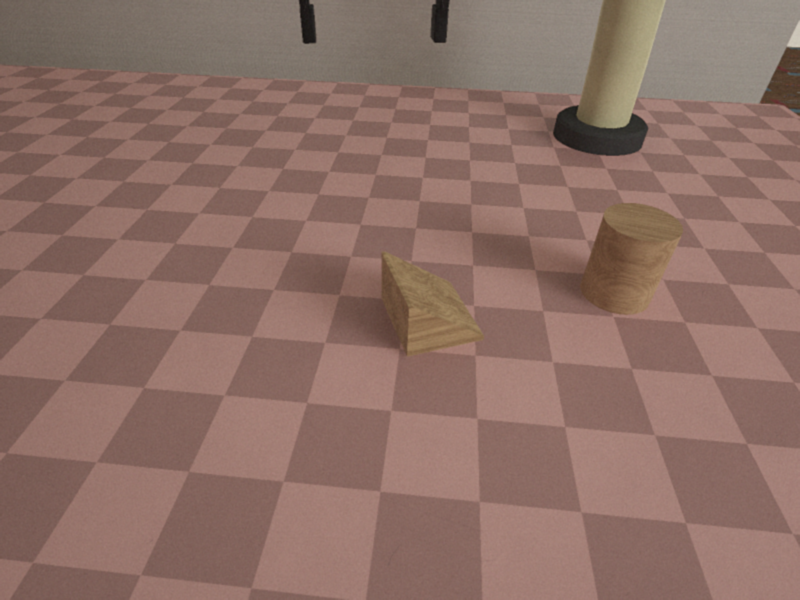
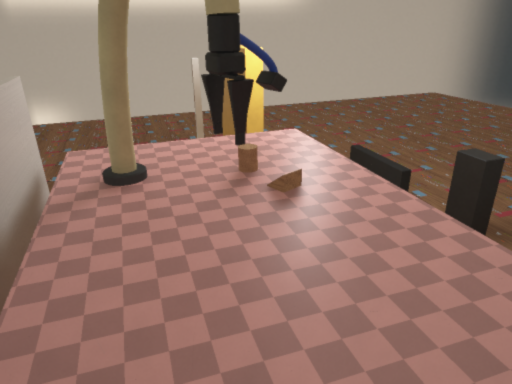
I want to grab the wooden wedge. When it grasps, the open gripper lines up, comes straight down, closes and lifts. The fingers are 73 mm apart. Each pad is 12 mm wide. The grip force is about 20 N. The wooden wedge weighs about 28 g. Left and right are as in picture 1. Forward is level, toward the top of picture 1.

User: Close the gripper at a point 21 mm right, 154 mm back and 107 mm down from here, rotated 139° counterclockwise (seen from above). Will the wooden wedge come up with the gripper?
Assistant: No.
